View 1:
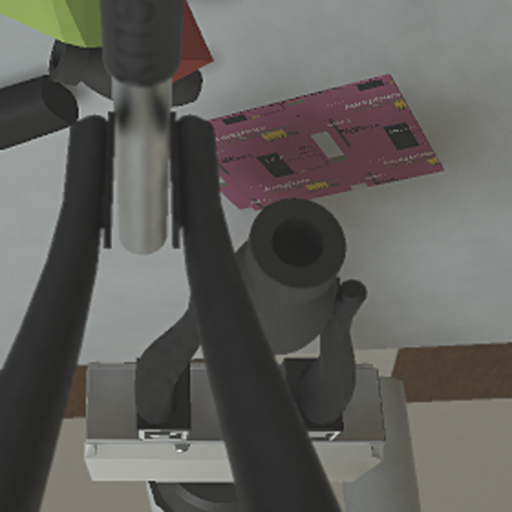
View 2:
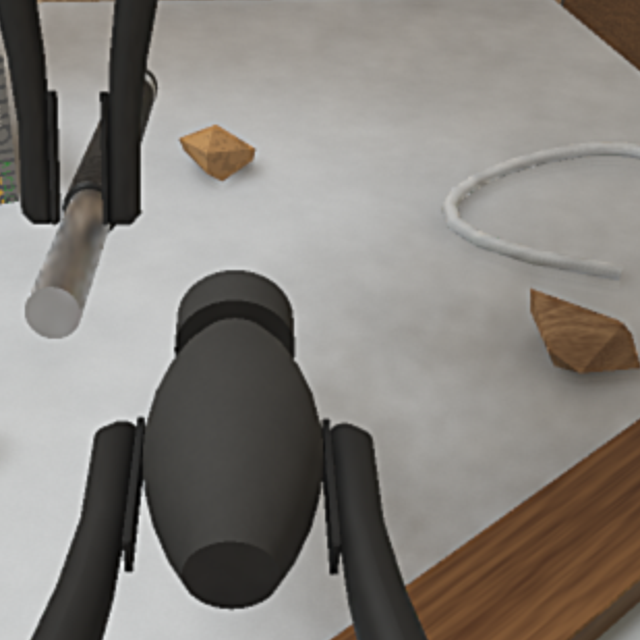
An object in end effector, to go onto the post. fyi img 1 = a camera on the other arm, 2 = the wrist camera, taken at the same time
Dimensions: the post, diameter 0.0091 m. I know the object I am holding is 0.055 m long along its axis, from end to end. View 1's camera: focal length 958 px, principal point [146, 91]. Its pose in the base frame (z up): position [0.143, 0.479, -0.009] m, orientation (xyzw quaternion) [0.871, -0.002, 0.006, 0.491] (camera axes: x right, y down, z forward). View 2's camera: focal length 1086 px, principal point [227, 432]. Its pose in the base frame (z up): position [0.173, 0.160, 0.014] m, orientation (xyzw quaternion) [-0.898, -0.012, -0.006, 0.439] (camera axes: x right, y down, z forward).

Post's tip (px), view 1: [142, 233]
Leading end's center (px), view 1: [297, 242]
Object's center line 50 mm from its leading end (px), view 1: [268, 316]
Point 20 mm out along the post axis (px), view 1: [143, 283]
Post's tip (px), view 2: [52, 313]
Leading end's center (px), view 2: [235, 319]
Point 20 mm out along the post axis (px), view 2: [31, 369]
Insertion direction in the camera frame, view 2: [0.01, -0.50, 0.86]
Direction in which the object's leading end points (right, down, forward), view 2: [0.01, -0.64, 0.77]
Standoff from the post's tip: 2 mm
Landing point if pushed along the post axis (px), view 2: [235, 313]
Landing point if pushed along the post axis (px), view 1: [299, 235]
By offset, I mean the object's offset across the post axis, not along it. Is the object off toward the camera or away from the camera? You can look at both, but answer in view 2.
toward the camera
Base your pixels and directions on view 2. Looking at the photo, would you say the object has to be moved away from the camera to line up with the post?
Yes
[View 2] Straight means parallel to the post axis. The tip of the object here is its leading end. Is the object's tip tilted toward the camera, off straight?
Yes.
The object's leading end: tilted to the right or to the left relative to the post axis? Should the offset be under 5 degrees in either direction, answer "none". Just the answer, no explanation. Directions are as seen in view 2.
none
